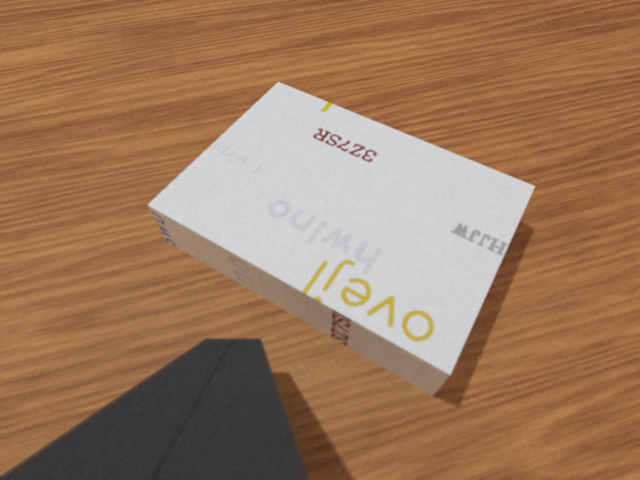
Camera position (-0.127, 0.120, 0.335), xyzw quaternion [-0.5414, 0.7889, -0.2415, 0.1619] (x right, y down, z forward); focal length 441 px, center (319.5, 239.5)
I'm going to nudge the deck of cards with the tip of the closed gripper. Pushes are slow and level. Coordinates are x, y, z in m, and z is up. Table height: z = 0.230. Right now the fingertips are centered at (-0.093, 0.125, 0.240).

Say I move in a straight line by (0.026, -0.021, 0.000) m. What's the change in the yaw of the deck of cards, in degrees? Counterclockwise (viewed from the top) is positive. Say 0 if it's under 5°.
-8

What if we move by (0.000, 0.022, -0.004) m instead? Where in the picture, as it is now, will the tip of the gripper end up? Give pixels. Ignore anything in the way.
(141, 408)
